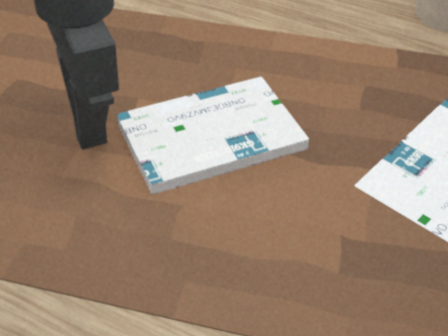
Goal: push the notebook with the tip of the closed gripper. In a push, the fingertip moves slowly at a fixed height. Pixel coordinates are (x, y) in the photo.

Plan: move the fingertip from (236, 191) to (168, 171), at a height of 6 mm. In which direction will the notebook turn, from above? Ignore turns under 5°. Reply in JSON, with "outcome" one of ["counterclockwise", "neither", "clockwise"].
{"outcome": "clockwise"}

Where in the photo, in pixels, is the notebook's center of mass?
(210, 131)
